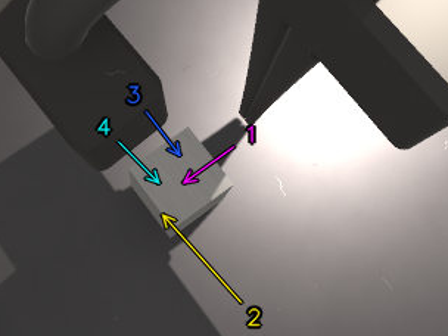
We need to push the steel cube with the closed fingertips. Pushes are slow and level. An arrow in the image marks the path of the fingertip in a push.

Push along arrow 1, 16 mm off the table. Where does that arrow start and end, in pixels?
From [233, 146] to [184, 182]

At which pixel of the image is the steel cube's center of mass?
[178, 185]

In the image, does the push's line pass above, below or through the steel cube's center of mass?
Through it

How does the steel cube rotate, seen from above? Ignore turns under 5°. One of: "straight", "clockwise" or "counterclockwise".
straight
